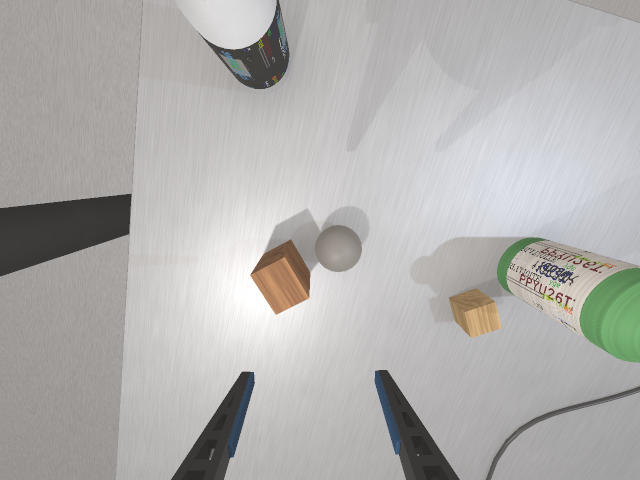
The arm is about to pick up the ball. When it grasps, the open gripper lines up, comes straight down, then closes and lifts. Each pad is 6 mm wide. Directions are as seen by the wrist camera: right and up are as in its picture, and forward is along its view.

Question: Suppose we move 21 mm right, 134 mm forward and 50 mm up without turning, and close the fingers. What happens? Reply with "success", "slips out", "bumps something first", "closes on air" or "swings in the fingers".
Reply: success
